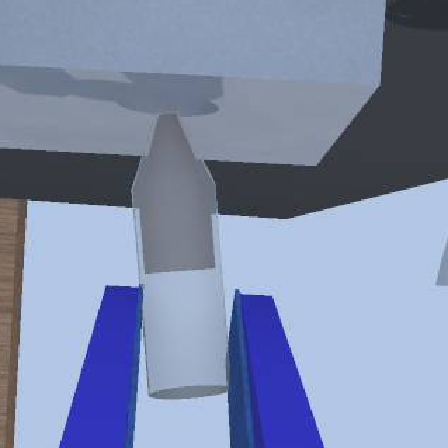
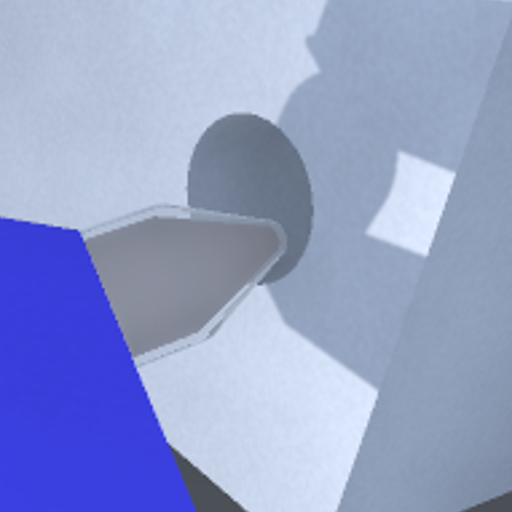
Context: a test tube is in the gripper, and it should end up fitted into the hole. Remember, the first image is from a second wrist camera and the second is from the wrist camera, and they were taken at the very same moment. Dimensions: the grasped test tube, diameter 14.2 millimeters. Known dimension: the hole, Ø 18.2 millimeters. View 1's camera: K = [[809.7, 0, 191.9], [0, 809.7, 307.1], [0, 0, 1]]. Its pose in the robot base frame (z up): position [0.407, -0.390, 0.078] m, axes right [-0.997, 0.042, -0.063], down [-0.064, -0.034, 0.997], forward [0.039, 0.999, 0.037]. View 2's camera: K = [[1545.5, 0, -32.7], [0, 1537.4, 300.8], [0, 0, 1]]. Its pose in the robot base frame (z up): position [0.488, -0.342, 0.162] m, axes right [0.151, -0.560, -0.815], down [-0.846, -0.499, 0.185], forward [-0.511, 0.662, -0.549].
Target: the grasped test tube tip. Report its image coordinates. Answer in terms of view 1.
x=167, y=110

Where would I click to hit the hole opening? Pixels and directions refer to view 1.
x=167, y=105

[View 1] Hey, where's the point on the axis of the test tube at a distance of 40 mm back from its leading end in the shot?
x=186, y=346

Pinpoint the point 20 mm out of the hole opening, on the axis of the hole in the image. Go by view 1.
x=160, y=219

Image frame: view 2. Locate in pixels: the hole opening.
x=247, y=199

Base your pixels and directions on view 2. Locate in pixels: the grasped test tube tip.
x=275, y=237

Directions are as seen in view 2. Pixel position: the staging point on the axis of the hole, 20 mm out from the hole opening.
x=99, y=230

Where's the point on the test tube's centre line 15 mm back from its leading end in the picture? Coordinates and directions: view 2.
x=158, y=280

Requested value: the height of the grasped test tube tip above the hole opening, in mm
2.2 mm

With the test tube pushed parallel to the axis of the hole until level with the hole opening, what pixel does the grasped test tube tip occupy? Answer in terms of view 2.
x=290, y=234

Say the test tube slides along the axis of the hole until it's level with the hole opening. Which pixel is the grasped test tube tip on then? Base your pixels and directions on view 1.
x=167, y=97

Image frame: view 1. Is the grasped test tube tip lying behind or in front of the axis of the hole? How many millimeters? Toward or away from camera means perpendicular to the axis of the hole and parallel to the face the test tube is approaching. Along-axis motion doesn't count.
in front, 6.7 mm

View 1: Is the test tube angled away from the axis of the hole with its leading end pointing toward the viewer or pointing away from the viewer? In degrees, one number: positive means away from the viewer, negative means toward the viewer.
-0.2

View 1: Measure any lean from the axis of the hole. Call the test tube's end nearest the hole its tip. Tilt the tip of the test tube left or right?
Right

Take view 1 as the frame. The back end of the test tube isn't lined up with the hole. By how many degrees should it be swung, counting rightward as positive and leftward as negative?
-8.2°

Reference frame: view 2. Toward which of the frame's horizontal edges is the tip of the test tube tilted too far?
Toward the top edge

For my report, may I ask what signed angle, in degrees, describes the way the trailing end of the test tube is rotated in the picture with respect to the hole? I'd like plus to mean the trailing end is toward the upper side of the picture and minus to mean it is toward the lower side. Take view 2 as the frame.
-6.0°
